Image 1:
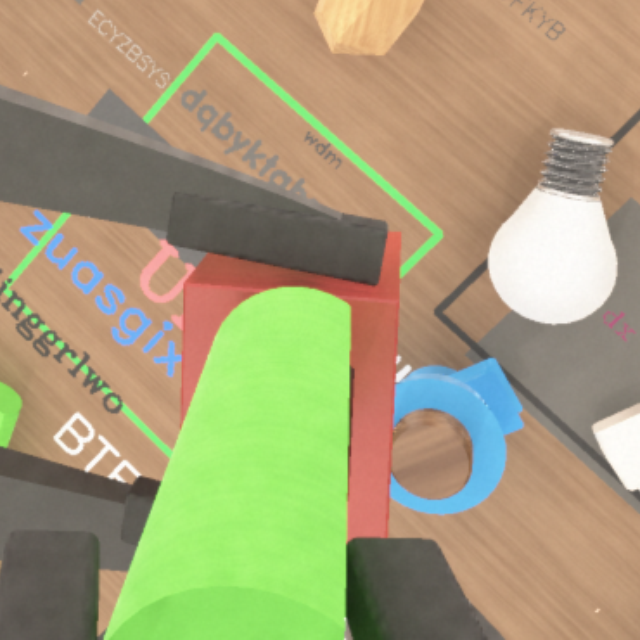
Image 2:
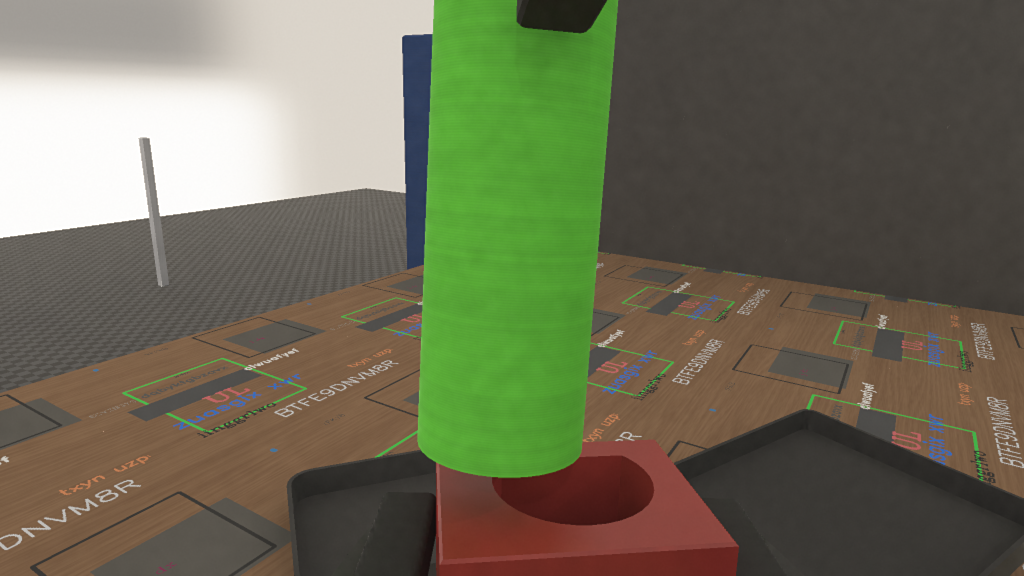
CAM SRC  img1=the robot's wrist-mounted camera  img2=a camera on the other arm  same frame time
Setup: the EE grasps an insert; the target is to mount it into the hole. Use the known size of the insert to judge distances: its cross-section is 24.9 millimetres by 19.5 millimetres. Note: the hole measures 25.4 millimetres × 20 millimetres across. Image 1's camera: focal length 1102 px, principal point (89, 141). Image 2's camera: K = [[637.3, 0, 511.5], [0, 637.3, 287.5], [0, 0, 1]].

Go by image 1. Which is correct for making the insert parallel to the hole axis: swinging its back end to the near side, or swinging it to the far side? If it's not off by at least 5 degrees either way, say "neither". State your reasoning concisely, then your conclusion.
Tip at (296, 370)
50 mm back along its center line: (270, 551)
If it were straight, that would be at (249, 528)
The difference has a component of 15.0 px to the far side
At about 9.26 px/mm, that's 15.0 / 9.26 = 1.6 mm
Its back end leans asin(1.6 / 50) = 2° that way, so its tip points to the near side
=> neither
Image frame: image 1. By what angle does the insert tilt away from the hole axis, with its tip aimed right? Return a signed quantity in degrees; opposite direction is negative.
-3
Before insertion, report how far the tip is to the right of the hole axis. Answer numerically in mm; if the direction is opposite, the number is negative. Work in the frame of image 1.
-2.9
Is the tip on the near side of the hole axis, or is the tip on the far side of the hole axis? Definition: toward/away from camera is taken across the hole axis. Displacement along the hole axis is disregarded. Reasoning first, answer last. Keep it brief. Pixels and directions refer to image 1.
Image 1: tip at (296, 370), hole at (301, 429)
Image 2: tip at (500, 440), hole at (572, 479)
Let g be the gap along the axis, d the offset away from image 1's camera, and s the offset to the right in image 1
s ≈ -2.9 mm
In image 1 it looks -7.8 mm out along the axis: 0.37 g + 0.93 d + 0.02 s = -7.8
In image 2 it looks 4.9 mm out along the axis: 0.88 g + 0.02 d + 0.48 s = 4.9
Solving: g = 7.4 mm, d = -11.3 mm
=> near side
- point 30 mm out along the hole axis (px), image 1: (279, 518)
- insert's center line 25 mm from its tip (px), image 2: (509, 277)
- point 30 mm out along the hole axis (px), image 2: (580, 293)
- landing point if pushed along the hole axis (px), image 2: (499, 484)
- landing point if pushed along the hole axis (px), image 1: (301, 355)
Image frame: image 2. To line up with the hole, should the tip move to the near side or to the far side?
far side
